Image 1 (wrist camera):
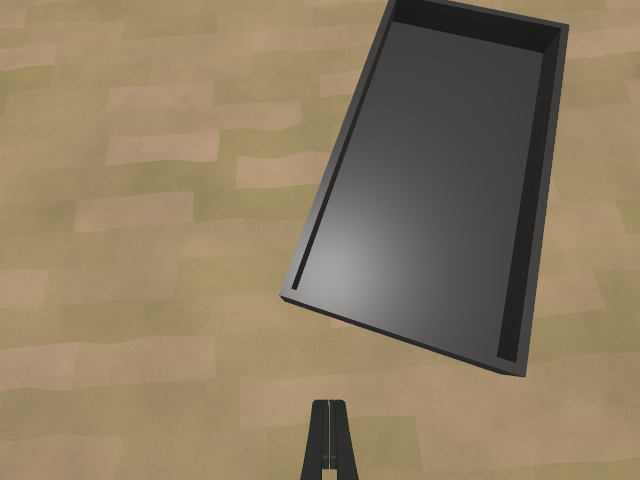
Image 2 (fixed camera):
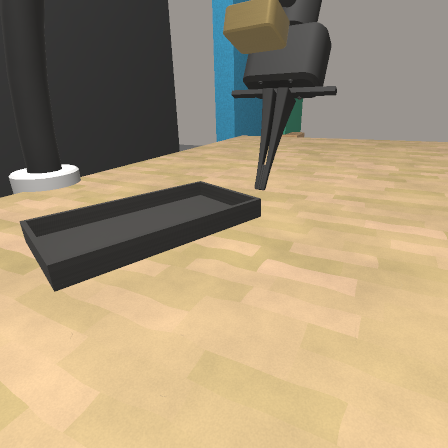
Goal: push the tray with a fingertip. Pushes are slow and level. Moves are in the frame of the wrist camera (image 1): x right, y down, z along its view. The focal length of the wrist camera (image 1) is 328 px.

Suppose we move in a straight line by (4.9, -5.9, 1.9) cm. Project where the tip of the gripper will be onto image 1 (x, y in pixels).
(439, 247)

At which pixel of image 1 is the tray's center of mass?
(435, 156)

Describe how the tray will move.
It slides, and turns counterclockwise by about 10° (seen from above).
